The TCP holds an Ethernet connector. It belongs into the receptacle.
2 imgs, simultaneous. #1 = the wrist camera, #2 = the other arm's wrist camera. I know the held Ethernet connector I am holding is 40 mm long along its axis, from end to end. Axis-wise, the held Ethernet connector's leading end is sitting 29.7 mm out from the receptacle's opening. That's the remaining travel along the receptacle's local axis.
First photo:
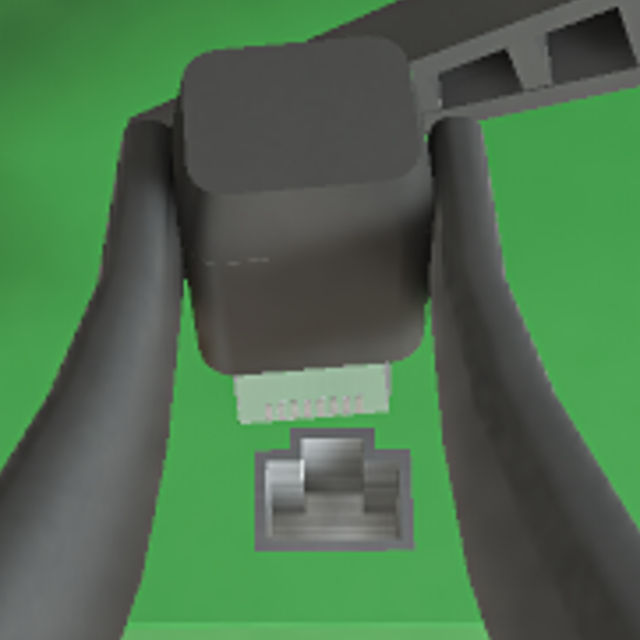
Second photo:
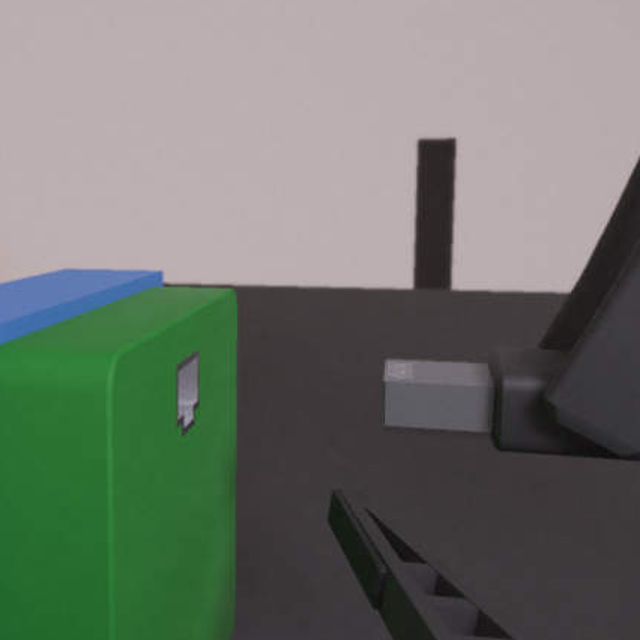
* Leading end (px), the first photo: [310, 379]
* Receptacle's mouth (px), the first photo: [333, 499]
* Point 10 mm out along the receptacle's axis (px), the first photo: [332, 460]
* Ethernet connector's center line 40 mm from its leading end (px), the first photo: [299, 114]
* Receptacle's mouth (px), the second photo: [188, 386]
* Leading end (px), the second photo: [384, 391]
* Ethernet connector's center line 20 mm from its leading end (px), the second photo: [529, 399]
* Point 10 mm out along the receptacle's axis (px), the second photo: [251, 390]
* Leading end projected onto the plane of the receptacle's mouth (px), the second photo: [190, 380]
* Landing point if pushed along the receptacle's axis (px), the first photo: [316, 507]
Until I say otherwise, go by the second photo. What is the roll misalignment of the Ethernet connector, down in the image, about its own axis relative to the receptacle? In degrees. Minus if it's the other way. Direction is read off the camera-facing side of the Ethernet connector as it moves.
5
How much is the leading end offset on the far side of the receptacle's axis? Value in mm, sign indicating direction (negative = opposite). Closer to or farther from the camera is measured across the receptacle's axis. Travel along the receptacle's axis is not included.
1.4
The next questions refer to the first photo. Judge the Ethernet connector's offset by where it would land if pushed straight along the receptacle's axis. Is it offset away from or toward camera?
Toward
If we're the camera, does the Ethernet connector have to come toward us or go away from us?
away from us
